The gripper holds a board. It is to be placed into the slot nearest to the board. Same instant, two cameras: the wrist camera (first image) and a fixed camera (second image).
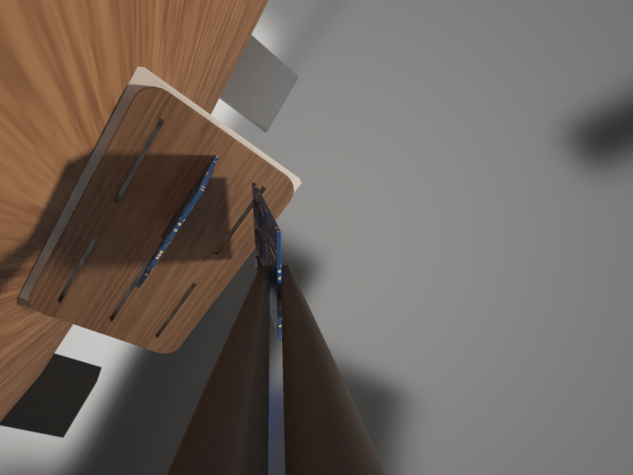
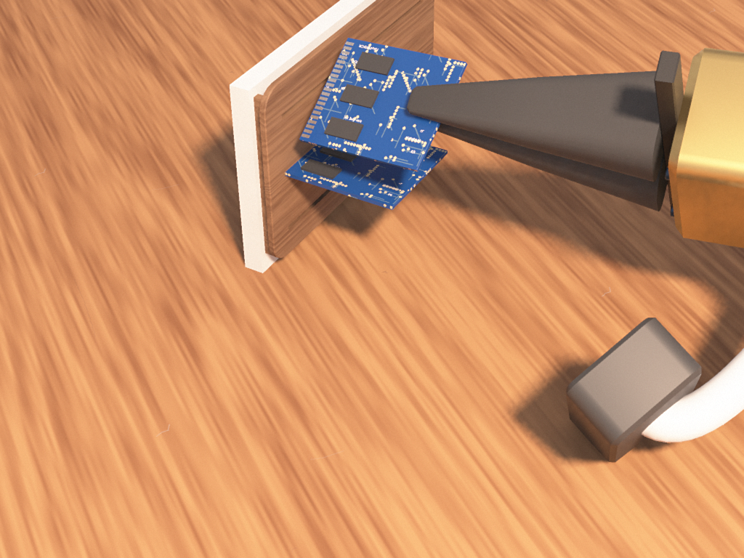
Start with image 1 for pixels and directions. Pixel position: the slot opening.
(239, 222)

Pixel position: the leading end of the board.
(255, 226)

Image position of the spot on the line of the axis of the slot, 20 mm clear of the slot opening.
(237, 240)

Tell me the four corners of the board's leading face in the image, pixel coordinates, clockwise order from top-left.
(251, 183), (255, 183), (259, 265), (255, 265)

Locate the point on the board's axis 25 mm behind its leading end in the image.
(264, 251)

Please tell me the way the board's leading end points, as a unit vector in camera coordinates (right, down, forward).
[-0.32, -0.44, 0.84]

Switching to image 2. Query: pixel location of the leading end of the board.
(324, 89)

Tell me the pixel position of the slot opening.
(313, 91)

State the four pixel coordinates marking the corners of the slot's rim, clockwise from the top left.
(281, 114), (343, 63), (343, 68), (281, 120)

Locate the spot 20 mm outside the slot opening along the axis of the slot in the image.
(358, 103)

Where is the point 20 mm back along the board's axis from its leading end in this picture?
(367, 99)

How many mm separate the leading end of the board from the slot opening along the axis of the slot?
9 mm

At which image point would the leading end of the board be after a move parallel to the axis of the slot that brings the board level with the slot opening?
(305, 83)

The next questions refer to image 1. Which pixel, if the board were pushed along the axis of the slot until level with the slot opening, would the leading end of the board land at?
(255, 219)

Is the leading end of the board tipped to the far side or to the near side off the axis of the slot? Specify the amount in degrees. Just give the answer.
1 degree to the far side

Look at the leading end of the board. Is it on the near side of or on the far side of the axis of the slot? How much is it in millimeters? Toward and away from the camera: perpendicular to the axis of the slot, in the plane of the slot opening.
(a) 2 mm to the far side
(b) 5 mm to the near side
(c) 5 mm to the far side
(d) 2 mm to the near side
d

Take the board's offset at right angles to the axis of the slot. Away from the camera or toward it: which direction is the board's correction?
Away from the camera.

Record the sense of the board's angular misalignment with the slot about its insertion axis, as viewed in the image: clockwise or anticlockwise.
anticlockwise

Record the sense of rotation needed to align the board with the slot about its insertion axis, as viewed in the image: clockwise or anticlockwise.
clockwise

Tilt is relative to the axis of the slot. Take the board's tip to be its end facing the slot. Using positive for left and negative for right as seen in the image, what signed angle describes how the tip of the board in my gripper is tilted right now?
8°

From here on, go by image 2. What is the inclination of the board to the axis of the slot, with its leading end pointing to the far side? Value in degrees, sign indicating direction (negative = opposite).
8
